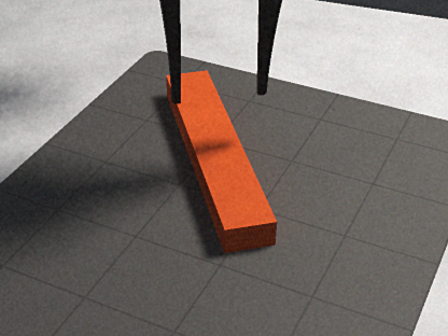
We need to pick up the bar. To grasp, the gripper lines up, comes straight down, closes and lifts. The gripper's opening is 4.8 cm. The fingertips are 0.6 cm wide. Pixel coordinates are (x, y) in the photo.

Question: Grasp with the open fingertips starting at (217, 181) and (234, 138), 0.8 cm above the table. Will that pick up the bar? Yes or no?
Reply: No
